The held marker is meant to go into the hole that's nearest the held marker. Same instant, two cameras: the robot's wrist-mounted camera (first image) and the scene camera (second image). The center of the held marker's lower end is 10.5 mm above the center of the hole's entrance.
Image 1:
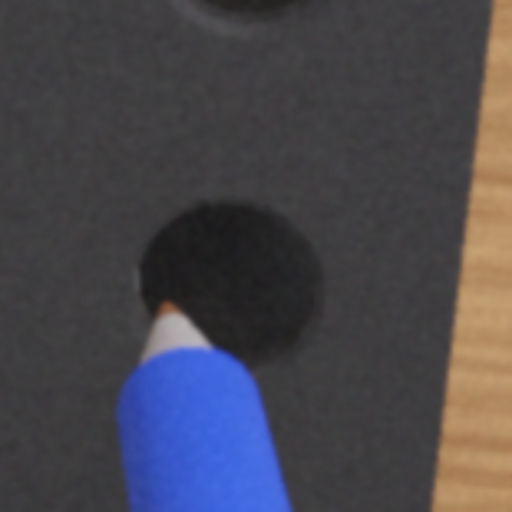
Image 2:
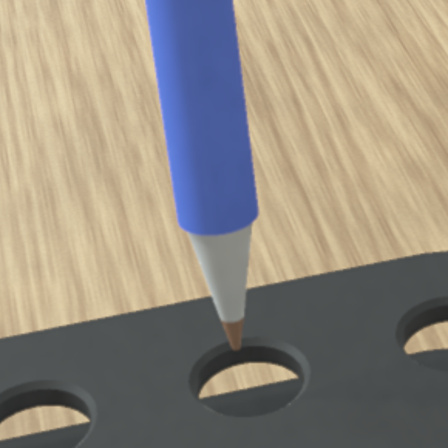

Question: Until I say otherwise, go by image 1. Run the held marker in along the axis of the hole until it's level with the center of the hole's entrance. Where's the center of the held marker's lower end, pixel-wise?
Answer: (171, 268)

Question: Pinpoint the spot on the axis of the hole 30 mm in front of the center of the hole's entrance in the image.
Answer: (218, 421)

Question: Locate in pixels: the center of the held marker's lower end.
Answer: (167, 309)

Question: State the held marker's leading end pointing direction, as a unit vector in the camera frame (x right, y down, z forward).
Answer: [-0.11, -0.54, 0.84]

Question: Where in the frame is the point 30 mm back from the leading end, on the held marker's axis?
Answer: (196, 448)

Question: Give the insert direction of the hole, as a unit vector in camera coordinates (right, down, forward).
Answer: [0.01, -0.53, 0.85]

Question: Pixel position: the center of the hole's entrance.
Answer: (225, 294)

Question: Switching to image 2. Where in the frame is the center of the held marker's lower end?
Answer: (236, 348)

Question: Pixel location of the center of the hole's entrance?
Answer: (249, 375)

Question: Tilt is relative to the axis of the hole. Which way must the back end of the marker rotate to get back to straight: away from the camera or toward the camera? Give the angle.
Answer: Toward the camera, 7°

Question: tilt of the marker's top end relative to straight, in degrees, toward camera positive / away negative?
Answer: -7°

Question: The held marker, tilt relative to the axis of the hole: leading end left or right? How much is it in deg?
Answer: Right, 1°

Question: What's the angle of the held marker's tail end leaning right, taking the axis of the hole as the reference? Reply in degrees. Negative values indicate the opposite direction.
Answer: -1

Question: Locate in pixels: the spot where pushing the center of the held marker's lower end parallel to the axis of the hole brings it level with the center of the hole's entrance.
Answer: (242, 399)

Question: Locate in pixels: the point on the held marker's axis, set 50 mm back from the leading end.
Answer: (195, 46)

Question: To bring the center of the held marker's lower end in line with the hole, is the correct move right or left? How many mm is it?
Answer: Right, 1.5 mm

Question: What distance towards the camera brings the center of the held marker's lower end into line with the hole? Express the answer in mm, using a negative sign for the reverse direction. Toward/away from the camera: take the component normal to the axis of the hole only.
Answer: -5.6

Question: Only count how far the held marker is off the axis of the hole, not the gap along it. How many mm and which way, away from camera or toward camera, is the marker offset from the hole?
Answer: 5.6 mm toward the camera.

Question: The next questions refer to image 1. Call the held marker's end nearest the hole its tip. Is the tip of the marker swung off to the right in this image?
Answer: No.

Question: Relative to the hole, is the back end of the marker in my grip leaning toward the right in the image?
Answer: Yes
